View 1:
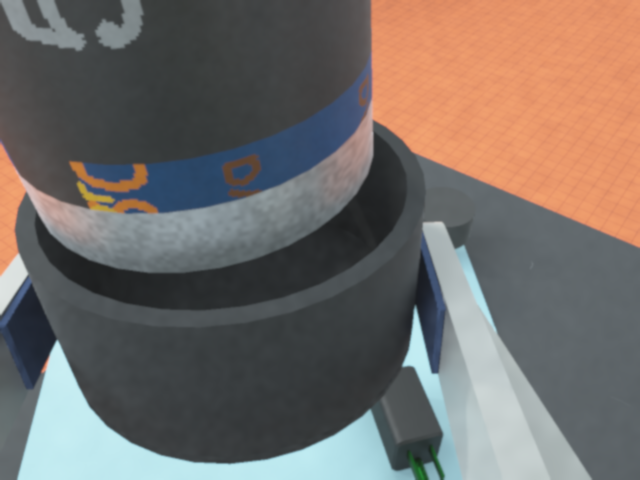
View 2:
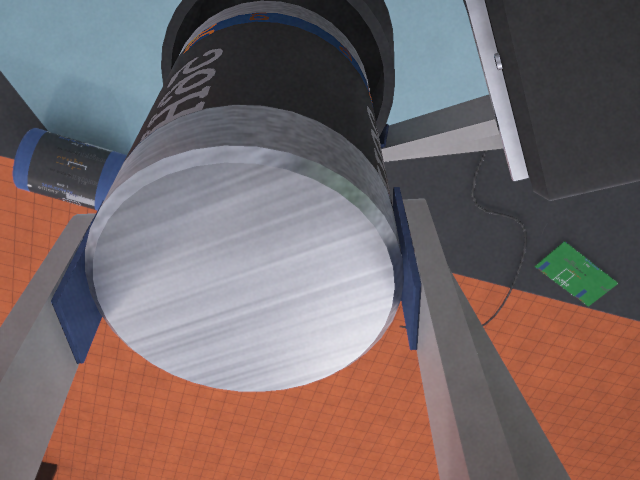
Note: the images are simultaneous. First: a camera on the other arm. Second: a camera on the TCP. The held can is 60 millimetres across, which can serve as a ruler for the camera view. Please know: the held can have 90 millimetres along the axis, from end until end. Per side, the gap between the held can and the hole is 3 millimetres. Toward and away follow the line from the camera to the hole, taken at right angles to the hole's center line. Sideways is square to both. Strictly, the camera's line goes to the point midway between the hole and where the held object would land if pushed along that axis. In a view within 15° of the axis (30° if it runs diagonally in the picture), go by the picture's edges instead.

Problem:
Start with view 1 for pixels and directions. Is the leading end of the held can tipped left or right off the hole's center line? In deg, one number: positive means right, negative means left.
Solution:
3

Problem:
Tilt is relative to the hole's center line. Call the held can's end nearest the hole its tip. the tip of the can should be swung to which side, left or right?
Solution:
left
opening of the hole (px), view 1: (225, 180)
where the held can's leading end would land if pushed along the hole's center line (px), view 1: (211, 173)
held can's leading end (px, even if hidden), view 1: (209, 159)
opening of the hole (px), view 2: (276, 85)
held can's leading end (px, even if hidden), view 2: (271, 100)
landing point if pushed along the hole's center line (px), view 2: (273, 96)

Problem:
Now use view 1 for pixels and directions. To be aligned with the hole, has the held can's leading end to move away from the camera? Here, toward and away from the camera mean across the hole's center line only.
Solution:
no

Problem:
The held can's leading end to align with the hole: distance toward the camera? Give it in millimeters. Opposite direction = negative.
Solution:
3.2

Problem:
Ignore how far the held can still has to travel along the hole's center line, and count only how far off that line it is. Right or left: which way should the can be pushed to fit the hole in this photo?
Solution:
It should be pushed to the right.

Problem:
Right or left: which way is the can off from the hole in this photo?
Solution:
It's off to the left.
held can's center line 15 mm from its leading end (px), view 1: (191, 86)
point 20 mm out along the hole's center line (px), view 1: (209, 76)

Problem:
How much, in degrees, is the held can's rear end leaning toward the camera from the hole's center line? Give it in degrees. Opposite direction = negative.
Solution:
5

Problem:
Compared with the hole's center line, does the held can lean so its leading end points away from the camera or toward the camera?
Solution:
away
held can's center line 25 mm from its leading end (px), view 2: (266, 136)
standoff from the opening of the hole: 2.9 mm
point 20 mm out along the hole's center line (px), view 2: (266, 111)
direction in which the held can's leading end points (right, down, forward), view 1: [0.07, 0.72, 0.69]
